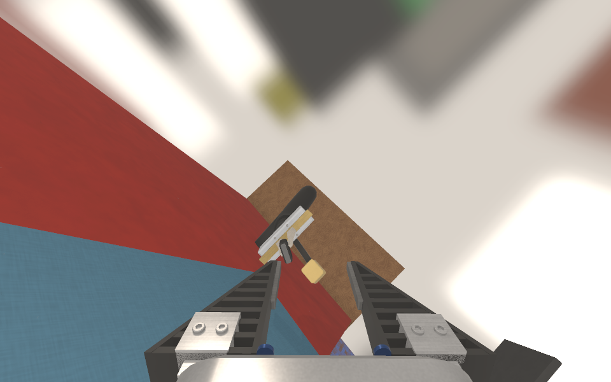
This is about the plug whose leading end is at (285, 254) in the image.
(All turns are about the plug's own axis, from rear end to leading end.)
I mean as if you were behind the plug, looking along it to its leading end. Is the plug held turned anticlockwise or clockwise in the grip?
anticlockwise
